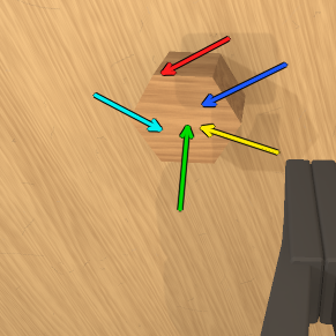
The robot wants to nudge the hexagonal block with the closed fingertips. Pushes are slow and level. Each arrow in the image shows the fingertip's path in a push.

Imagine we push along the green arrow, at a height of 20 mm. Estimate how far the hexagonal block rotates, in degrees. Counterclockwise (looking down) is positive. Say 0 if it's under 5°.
0
